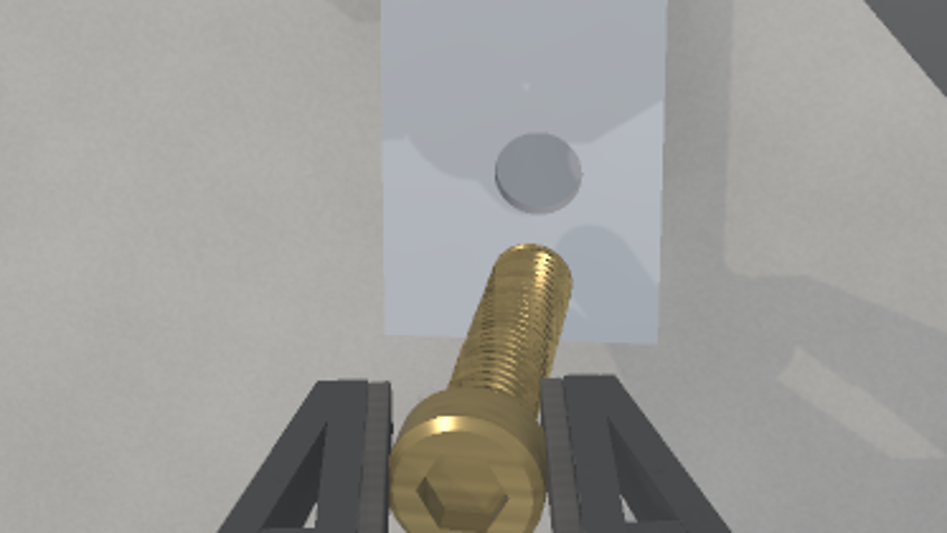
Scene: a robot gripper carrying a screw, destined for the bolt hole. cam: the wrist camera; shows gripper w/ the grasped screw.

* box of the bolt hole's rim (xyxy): [494, 132, 581, 214]
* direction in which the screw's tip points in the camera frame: [0.20, -0.28, 0.94]
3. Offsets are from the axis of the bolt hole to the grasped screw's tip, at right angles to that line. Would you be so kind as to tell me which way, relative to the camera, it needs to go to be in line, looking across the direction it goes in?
Toward the camera
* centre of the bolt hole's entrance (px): [538, 173]
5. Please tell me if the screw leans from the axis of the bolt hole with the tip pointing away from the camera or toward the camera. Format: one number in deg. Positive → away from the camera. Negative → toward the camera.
-0.8
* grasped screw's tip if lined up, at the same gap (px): [531, 241]
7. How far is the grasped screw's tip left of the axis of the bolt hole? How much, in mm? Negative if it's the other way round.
-0.4
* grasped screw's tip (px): [532, 280]
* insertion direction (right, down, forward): [0.11, -0.28, 0.95]
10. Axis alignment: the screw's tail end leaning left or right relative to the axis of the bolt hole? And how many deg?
left, 5.3°
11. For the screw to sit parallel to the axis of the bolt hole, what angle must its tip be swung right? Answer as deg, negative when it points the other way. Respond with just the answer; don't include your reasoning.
-5.3
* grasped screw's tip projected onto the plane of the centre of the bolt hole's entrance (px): [538, 210]
